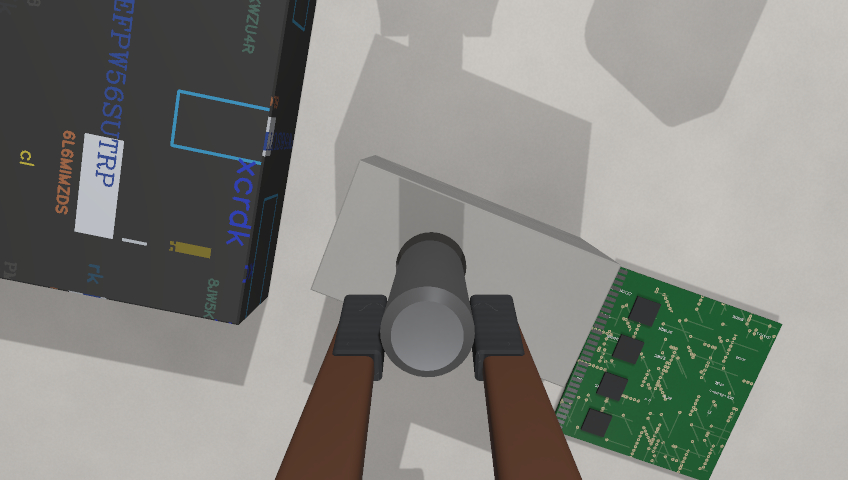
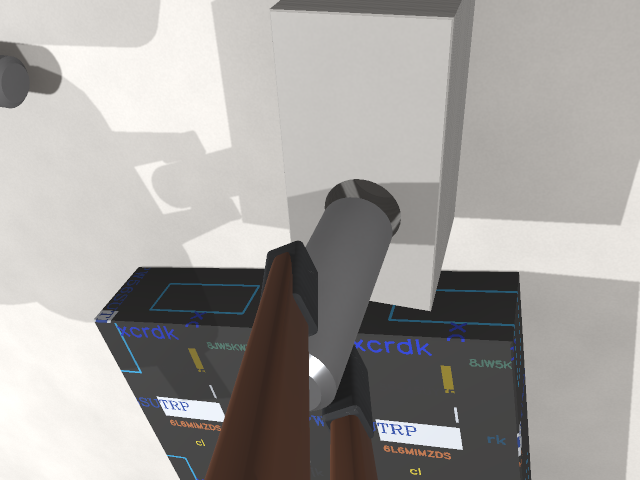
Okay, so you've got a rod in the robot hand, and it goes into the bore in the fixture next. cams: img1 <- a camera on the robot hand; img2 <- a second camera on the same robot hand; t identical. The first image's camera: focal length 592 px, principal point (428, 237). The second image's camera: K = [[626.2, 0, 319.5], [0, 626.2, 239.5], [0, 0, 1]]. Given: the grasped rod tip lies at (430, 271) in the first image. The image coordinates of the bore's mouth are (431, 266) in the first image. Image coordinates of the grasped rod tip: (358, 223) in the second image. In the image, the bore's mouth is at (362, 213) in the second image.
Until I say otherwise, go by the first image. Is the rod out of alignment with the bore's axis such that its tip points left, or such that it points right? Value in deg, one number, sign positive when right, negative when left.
0
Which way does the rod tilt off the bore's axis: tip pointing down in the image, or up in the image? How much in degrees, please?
0 degrees
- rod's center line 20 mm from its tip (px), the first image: (429, 291)
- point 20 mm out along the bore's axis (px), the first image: (430, 286)
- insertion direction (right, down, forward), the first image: [0.01, -0.17, 0.99]
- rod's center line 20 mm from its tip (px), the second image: (334, 278)
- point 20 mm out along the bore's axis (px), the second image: (338, 265)
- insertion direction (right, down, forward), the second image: [0.30, -0.57, 0.76]
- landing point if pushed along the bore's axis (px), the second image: (363, 213)
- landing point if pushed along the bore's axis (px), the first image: (430, 267)
